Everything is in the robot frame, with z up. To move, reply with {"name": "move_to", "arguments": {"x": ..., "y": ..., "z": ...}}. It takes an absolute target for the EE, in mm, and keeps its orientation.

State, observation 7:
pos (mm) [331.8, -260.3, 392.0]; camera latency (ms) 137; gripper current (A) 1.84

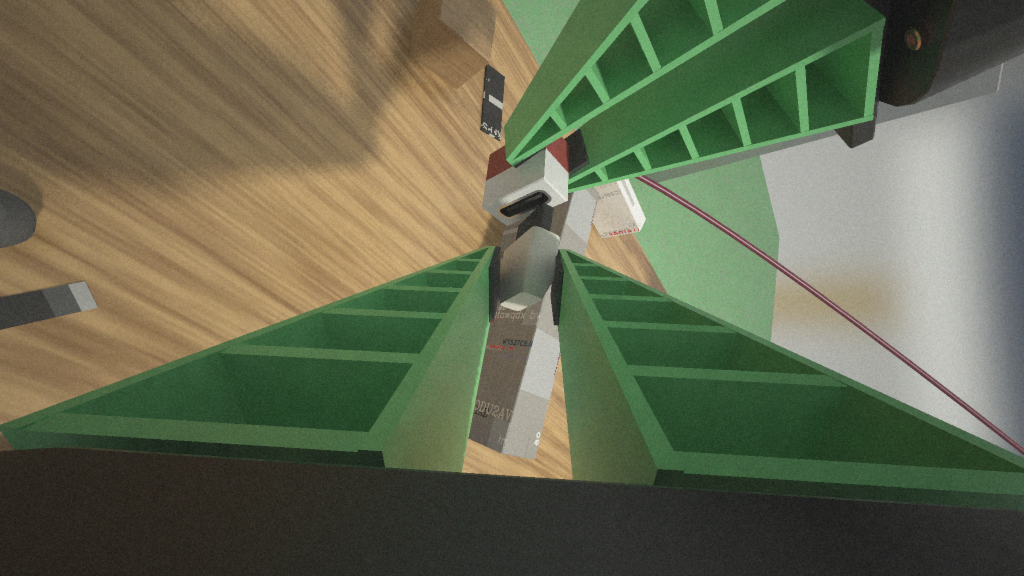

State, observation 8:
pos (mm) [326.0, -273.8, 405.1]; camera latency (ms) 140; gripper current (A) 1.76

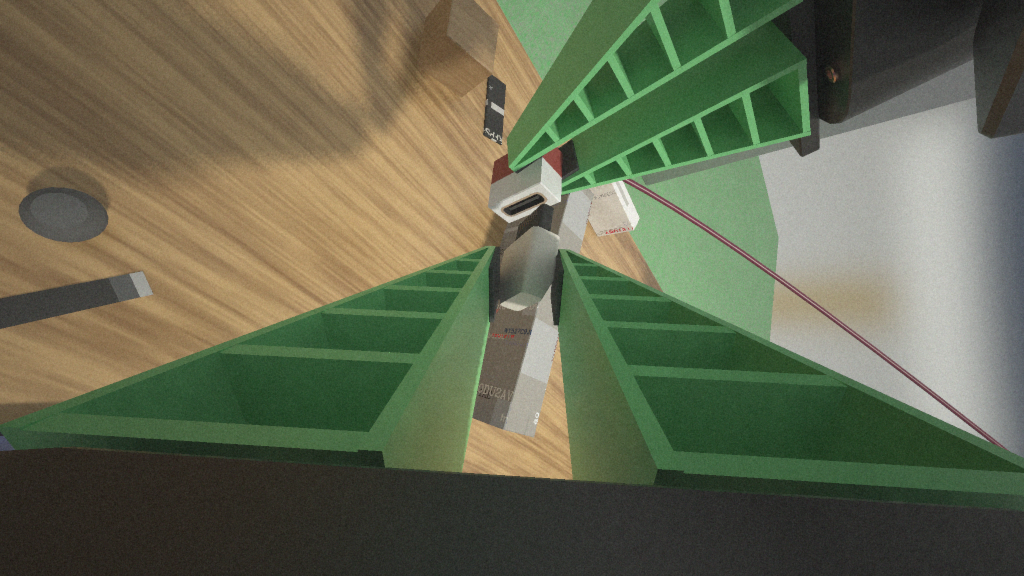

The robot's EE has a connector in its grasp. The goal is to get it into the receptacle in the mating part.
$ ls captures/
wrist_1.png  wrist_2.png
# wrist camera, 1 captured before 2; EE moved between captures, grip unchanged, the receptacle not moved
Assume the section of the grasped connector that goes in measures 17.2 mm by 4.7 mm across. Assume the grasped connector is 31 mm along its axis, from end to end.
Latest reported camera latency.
140 ms
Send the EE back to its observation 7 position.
{"name": "move_to", "arguments": {"x": 331.8, "y": -260.3, "z": 392.0}}
